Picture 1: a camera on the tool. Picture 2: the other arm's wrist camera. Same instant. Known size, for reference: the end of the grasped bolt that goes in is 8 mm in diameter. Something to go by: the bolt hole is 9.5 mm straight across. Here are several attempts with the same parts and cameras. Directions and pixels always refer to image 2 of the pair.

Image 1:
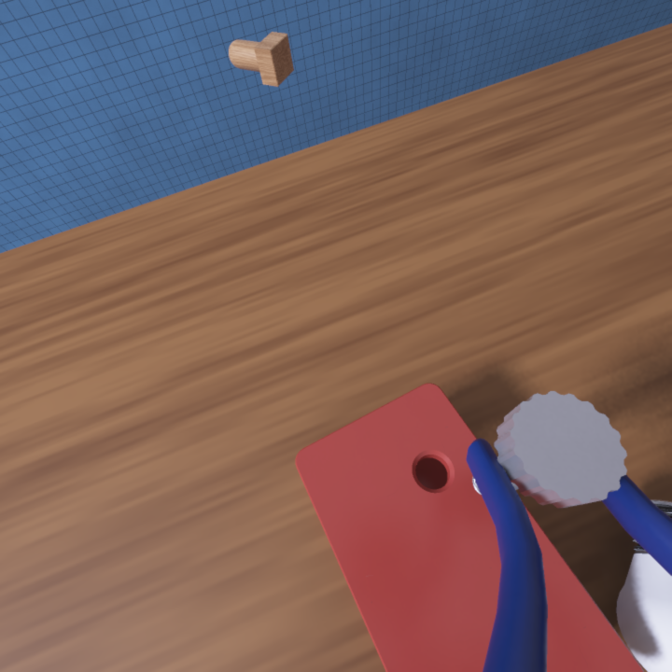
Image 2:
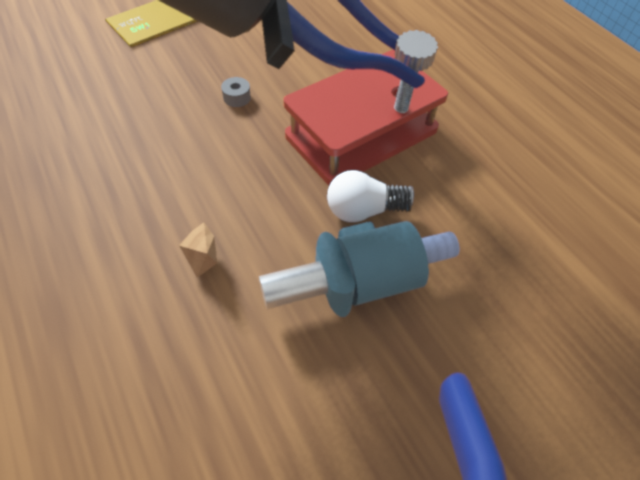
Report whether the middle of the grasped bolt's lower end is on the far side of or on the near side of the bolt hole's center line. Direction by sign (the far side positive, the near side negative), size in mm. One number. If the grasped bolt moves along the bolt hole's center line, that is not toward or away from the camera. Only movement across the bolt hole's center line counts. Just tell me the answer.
-13.9
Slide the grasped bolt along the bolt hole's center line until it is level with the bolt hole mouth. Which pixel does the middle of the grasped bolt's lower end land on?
[401, 109]
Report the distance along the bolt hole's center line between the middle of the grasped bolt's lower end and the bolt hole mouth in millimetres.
0.9 mm

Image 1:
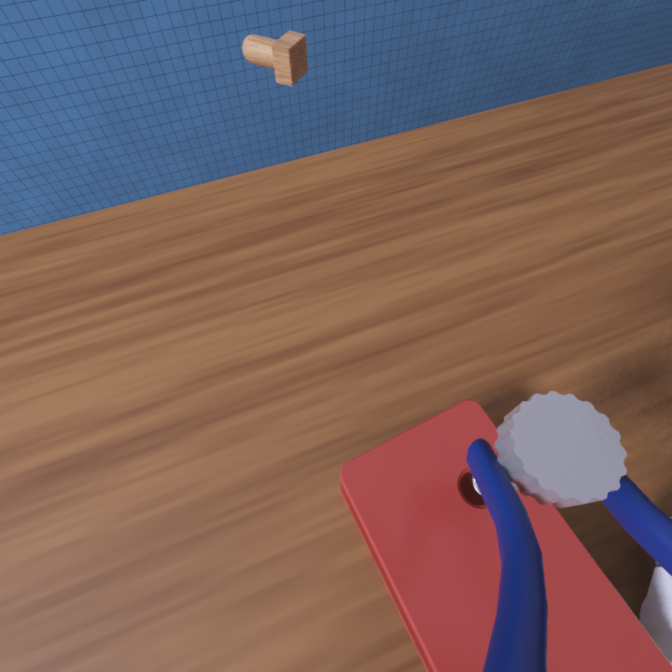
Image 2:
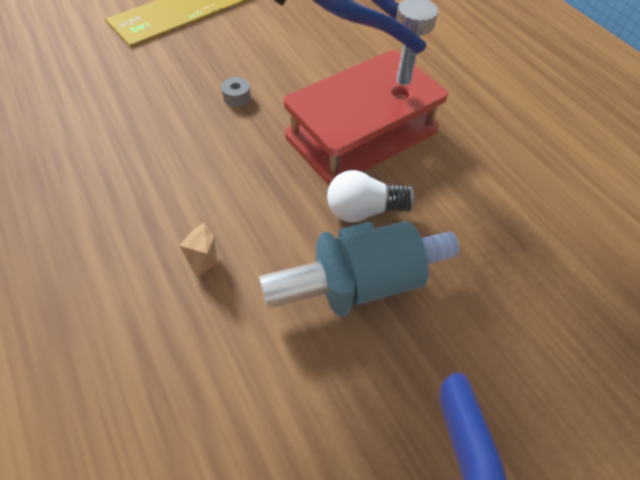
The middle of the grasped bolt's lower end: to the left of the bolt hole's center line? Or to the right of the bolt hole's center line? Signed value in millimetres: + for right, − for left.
0.0
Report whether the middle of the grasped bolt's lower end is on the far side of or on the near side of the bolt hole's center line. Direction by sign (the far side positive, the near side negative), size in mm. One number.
0.0
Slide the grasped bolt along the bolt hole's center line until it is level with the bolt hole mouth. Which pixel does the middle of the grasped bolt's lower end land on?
[401, 92]
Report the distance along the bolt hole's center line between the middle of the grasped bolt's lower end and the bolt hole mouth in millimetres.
7.5 mm

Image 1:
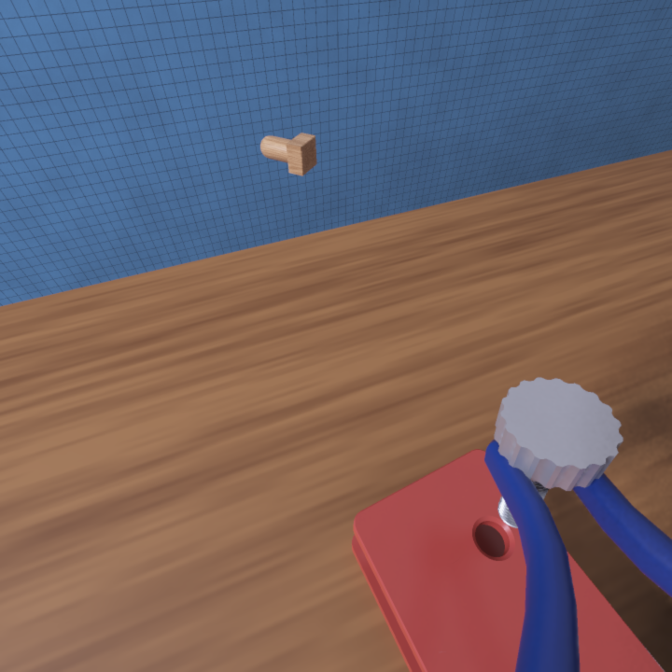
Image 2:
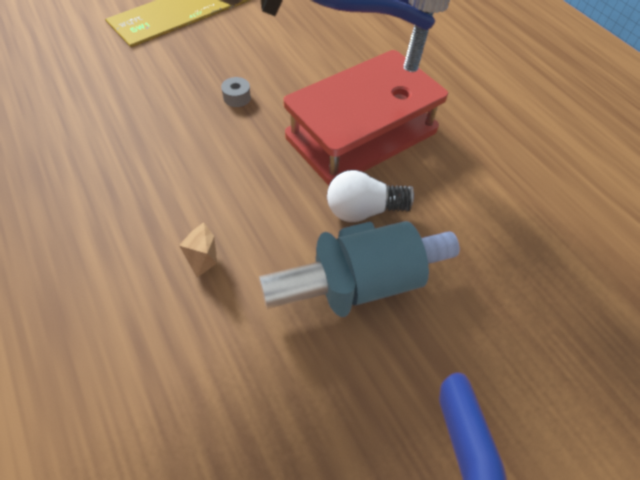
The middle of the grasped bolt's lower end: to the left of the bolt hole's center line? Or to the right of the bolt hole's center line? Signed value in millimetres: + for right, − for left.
2.3
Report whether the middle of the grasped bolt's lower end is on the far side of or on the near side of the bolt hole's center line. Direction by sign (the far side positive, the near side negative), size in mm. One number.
-0.1
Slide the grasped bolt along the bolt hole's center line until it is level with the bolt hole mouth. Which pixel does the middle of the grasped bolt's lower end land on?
[405, 93]
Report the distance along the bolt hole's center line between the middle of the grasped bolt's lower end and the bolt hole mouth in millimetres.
16.0 mm

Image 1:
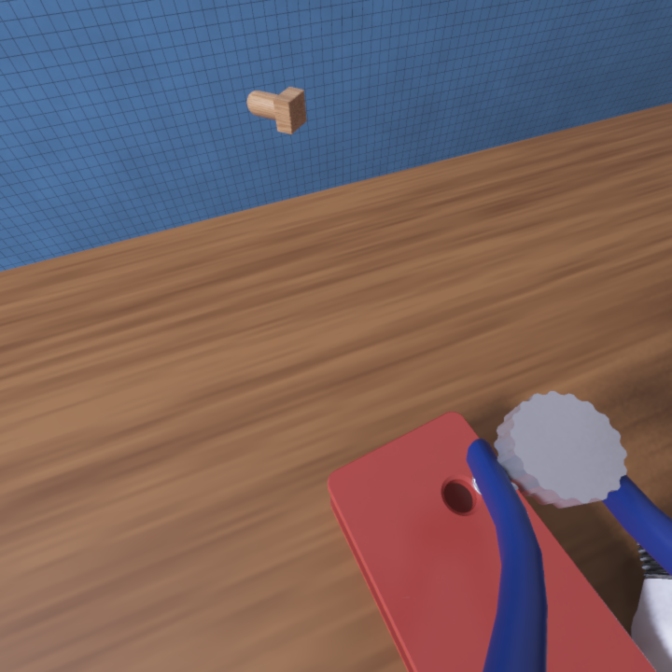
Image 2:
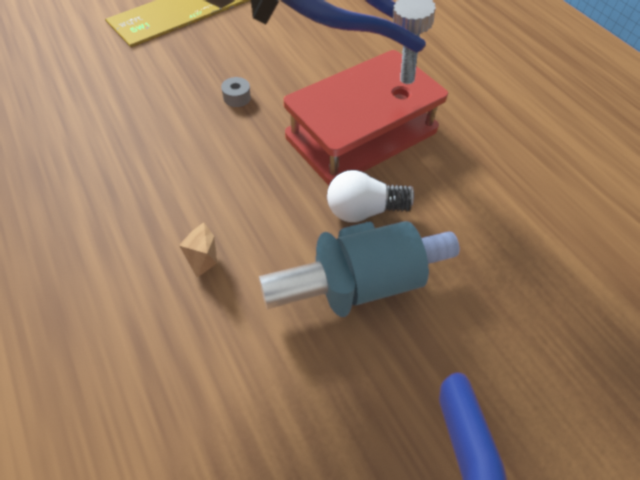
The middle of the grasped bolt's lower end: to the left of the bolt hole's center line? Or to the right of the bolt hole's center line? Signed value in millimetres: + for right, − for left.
1.9
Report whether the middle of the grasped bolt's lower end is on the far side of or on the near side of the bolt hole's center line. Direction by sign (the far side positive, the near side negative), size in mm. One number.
-3.6
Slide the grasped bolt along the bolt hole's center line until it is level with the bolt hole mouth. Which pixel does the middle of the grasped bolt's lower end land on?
[403, 97]
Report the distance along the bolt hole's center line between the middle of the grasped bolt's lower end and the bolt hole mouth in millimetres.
11.5 mm

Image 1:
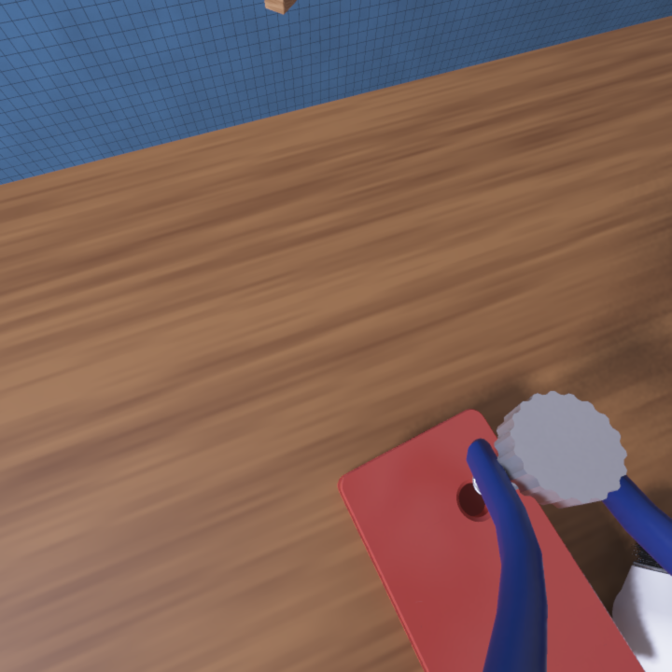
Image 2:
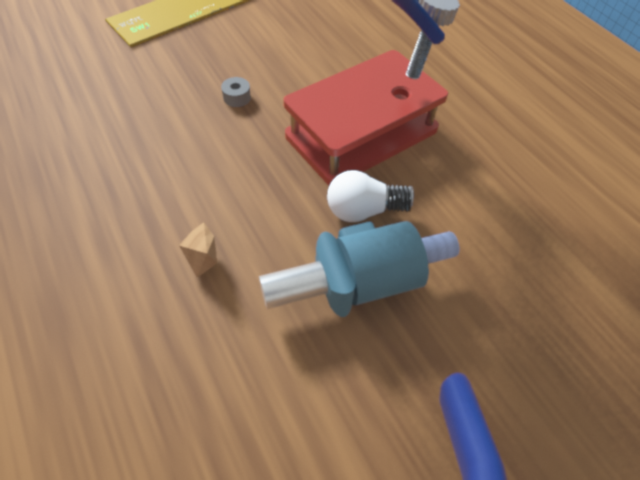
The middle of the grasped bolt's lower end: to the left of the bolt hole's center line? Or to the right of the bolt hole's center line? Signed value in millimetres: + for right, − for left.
4.2
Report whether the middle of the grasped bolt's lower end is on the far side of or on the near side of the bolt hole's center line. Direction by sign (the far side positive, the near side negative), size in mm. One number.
2.2
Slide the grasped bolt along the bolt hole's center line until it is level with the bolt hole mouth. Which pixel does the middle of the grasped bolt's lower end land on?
[409, 91]
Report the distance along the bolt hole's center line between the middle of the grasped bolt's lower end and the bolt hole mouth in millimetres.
10.5 mm
